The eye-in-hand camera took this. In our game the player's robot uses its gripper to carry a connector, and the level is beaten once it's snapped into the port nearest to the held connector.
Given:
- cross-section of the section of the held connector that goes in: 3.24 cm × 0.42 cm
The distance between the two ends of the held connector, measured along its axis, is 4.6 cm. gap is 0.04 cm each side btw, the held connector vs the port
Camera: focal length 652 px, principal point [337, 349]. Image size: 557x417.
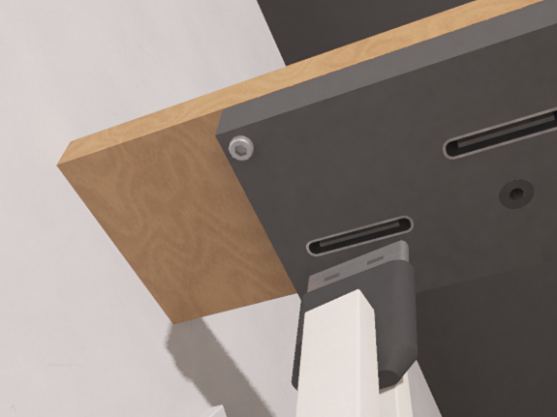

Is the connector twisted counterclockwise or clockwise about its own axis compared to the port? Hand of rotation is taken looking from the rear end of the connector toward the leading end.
Counterclockwise
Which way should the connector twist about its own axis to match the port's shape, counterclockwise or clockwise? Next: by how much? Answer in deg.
Clockwise, 11°
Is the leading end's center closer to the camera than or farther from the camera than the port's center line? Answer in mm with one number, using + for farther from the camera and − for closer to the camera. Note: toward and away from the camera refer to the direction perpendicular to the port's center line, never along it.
-1.8
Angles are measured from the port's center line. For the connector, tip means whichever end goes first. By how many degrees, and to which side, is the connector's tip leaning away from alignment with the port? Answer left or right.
2 degrees, right
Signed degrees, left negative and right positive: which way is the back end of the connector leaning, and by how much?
-2°
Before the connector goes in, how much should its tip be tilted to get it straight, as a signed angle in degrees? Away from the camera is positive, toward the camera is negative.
+3°
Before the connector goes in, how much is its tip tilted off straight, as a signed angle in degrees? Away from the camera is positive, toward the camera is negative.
-3°
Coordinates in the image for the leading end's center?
[357, 262]
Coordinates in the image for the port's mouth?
[358, 236]
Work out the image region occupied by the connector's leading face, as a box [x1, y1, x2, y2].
[308, 240, 408, 284]
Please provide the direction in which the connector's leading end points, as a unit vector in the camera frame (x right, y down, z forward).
[0.05, -0.77, 0.64]
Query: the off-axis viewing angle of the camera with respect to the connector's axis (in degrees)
42°
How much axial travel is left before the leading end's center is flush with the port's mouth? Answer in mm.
15.3 mm
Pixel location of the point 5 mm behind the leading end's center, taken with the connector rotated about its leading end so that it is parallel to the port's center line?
[357, 273]
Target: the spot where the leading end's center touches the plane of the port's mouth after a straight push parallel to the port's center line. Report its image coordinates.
[357, 231]
